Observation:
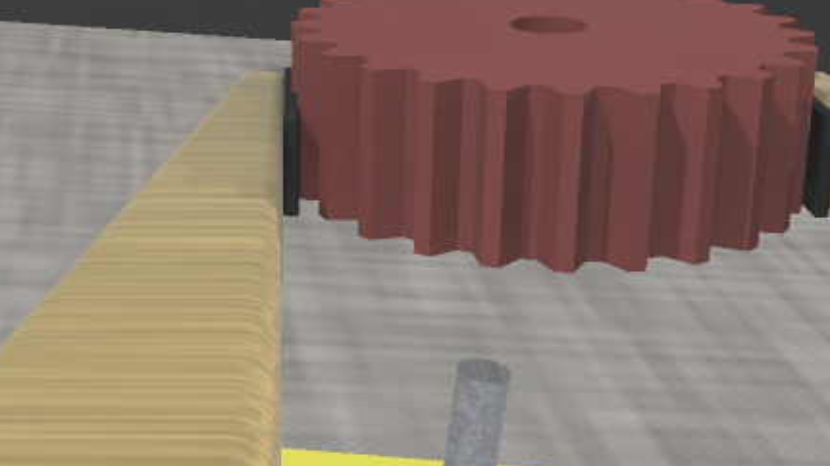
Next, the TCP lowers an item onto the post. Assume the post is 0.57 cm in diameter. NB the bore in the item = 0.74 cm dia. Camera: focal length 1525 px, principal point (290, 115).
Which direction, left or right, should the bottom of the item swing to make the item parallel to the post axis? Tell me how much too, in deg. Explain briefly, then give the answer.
Bottom at (540, 177)
10 mm back along its center line: (545, 78)
If it were straight, that would be at (555, 79)
The difference has a component of 9.7 px left
At about 10.58 px/mm, that's 9.7 / 10.58 = 0.9 mm
Its rear end leans asin(0.9 / 10) = 5° that way, so its bottom points right
=> Left, 5°

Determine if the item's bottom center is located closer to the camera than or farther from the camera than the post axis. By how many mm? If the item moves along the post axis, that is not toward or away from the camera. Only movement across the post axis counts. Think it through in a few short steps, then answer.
Bottom at (540, 177), post at (484, 370)
Gap along the axis ≈ 23.8 mm
Pushed straight on, it lands at (507, 396)
Its miss has a component of 21.9 px closer to the camera
Scale that way ≈ 4.16 px/mm
Offset = 21.9 / 4.16 = 5.3 mm
=> Closer, 5.3 mm

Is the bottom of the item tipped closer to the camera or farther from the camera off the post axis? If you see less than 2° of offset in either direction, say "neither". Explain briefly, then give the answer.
If it were straight, the item would be seen about 72° from end-on
It's seen about 71° from end-on
Its rear end leans 72 - 71 = 1° closer to the camera, so its bottom points farther from the camera
=> neither

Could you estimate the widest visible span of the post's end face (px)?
54 px

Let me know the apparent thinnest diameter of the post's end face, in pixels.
23 px

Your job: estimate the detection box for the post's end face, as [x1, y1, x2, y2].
[457, 358, 510, 382]

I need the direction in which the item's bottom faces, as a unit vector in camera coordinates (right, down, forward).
[0.00, 0.96, 0.29]

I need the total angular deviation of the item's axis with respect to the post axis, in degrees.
5°
